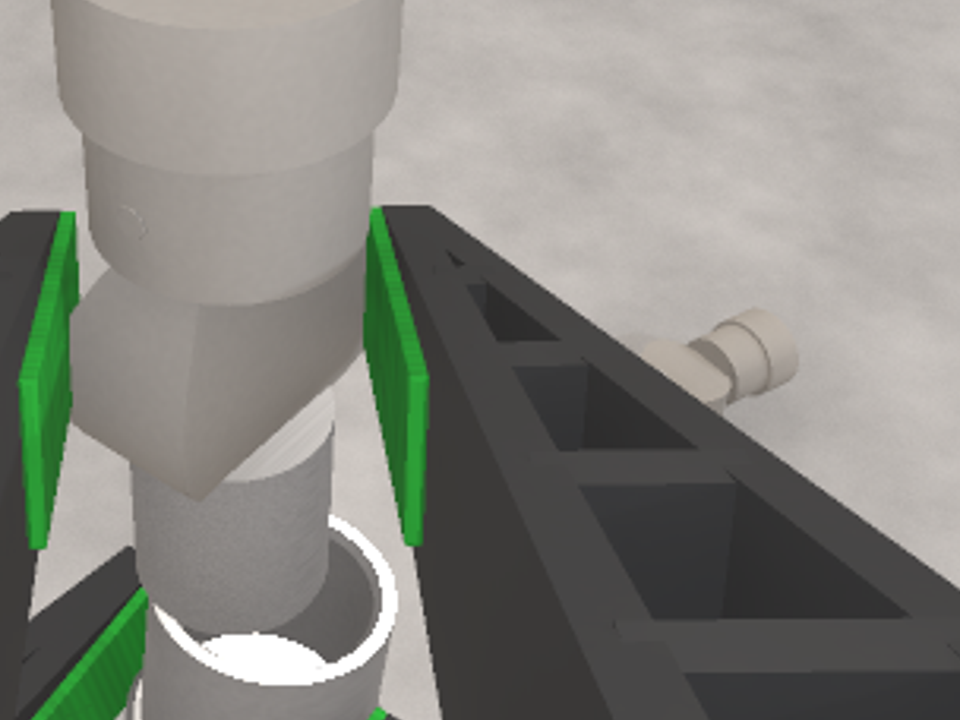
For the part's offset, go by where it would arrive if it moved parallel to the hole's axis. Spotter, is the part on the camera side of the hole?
No
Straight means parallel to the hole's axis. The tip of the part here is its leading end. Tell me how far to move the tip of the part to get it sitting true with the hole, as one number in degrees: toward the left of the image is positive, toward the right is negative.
5°
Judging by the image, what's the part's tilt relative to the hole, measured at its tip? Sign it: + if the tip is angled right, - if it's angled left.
5°
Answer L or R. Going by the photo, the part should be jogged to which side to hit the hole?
R
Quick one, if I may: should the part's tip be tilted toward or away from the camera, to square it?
Toward
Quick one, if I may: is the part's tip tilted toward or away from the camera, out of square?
Away
